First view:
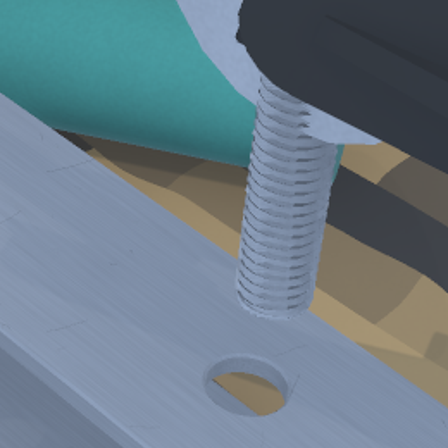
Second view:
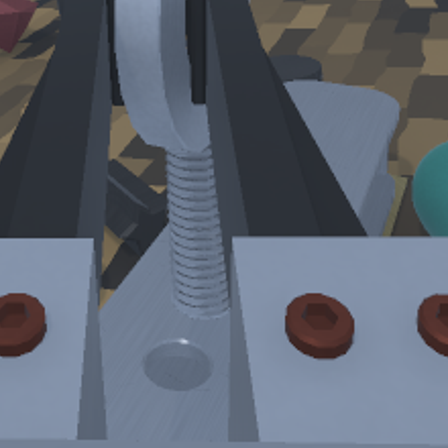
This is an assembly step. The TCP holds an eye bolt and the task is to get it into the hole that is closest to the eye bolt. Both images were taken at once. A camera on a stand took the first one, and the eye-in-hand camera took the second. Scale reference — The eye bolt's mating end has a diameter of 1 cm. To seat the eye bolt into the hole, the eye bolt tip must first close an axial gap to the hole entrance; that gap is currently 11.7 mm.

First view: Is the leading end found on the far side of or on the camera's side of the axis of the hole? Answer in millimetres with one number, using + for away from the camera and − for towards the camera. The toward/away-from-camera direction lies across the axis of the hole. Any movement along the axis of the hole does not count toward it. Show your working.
The first view: leading end at (273, 296), hole at (247, 384)
The second view: leading end at (203, 301), hole at (177, 363)
Let g be the gap along the axis, d the offset away from the first view's camera, and s the offset to the right in the first view
s ≈ 0.9 mm
In the first view it looks 11.4 mm out along the axis: 0.73 g + 0.69 d = 11.4
In the second view it looks 4.2 mm across the axis (right is positive): 0.98 d + 0.19 s = 4.2
Solving: g = 11.7 mm, d = 4.1 mm
Answer: 4.1
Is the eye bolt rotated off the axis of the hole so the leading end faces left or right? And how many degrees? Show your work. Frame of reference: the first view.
Leading end at (273, 296)
20 mm back along its center line: (291, 167)
If it were straight, that would be at (300, 167)
The difference has a component of 9.1 px left
At about 8.63 px/mm, that's 9.1 / 8.63 = 1.1 mm
Its back end leans asin(1.1 / 20) = 3° that way, so its leading end points right
Answer: 3° right
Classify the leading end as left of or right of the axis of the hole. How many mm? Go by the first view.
0.9 mm right
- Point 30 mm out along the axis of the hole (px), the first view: (286, 198)
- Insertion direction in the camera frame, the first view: [-0.12, 0.73, 0.67]
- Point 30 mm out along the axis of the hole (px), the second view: (175, 197)
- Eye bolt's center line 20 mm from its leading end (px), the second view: (198, 184)
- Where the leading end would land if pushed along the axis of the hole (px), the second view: (203, 364)
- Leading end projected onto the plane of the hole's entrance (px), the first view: (258, 364)
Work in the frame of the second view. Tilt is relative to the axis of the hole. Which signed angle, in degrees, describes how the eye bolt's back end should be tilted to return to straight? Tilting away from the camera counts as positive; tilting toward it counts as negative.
-3°
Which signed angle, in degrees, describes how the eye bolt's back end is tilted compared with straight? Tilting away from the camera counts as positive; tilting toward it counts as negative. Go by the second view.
+3°
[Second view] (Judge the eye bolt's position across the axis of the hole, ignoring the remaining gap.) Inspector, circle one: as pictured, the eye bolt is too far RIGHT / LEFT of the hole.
Right
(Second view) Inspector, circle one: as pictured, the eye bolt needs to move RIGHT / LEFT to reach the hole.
Left
